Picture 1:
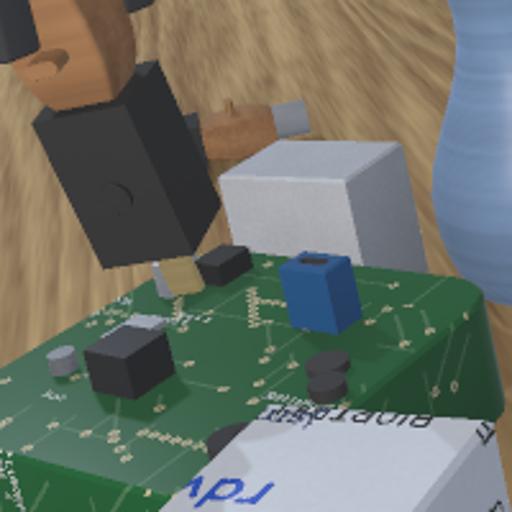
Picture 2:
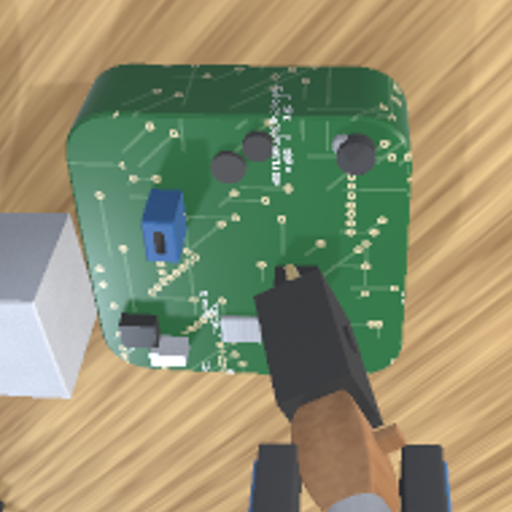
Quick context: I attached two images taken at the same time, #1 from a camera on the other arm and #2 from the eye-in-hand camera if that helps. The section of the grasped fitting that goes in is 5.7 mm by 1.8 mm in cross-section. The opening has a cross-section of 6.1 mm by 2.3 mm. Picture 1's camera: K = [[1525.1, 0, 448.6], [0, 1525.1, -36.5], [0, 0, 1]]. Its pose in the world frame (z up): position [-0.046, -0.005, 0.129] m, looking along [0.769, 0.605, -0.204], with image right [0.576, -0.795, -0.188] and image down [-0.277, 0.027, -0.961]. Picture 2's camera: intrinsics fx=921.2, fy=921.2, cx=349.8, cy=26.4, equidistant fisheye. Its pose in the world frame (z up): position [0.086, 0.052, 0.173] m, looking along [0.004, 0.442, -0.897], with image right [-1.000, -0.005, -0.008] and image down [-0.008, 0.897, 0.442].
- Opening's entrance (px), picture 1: [313, 261]
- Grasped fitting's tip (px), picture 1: [188, 290]
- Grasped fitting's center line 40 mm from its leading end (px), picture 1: [84, 68]
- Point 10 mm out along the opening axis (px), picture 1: [301, 205]
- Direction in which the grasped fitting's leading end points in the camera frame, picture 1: [0.31, 0.87, 0.37]
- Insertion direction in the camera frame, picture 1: [0.19, 0.96, 0.20]
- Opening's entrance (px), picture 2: [159, 243]
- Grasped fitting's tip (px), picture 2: [293, 273]
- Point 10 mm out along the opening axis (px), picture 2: [150, 276]
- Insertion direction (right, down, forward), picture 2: [0.01, -0.44, 0.90]
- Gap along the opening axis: 8 mm
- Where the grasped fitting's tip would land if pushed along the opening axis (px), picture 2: [295, 247]
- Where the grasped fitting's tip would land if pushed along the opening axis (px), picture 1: [199, 336]
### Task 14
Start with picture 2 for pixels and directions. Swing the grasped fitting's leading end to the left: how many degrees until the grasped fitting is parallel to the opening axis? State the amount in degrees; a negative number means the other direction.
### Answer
-13
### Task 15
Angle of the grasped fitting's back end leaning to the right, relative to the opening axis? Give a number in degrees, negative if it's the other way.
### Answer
13
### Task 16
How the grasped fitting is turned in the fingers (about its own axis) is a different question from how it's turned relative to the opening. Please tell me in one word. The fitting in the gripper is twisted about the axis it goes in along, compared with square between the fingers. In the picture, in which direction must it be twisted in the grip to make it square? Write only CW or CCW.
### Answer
CW
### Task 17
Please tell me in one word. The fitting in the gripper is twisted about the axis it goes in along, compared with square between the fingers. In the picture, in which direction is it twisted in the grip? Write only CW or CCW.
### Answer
CCW
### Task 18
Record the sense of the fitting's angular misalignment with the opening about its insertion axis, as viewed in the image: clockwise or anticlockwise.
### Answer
anticlockwise
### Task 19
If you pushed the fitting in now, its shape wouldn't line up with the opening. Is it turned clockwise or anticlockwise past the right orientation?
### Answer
It's turned anticlockwise past it.
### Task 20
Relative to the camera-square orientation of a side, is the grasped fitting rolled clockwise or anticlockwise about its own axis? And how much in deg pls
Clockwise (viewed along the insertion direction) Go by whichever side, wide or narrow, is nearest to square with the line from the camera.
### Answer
Can't tell exactly from this view: somewhere between 5 deg anticlockwise and 35 deg anticlockwise. I'd look again from closer, or from another side.
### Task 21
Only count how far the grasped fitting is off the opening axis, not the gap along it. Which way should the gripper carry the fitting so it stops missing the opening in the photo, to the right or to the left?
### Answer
It should carry it to the left.
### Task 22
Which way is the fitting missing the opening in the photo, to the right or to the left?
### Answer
It's missing it to the right.
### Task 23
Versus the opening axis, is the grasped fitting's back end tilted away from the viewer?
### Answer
No
